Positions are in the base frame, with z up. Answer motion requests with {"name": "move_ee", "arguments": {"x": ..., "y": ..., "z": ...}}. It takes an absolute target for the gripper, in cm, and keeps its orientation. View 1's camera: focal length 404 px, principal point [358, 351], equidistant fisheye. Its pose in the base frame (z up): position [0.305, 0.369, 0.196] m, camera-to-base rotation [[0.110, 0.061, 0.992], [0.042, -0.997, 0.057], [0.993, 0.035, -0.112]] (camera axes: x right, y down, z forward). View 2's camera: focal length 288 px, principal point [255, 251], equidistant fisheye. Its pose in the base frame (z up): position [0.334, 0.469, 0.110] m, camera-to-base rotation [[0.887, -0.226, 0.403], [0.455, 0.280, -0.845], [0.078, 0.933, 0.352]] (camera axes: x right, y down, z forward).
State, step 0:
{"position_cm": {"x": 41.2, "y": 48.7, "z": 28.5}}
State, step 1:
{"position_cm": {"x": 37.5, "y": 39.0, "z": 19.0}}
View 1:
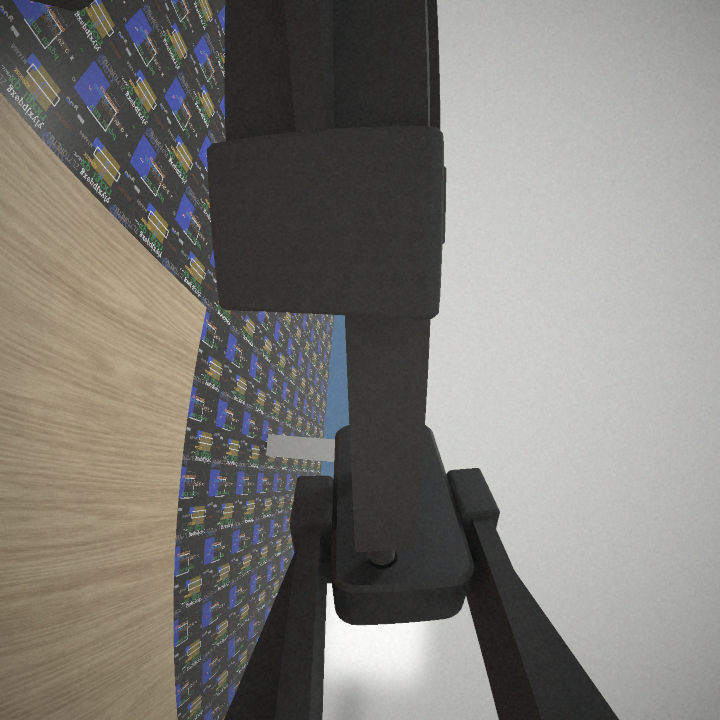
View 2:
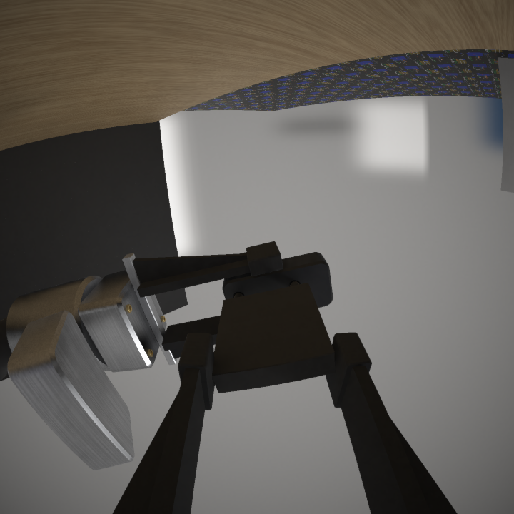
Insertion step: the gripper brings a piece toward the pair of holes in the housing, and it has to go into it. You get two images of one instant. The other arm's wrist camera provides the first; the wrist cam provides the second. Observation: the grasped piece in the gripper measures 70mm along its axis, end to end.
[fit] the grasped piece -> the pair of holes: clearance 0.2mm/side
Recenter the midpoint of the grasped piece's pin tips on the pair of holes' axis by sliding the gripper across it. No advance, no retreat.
{"name": "move_ee", "arguments": {"x": 37.5, "y": 39.0, "z": 19.0}}
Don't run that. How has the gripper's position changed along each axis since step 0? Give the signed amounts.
{"x": -3.7, "y": -9.7, "z": -9.5}
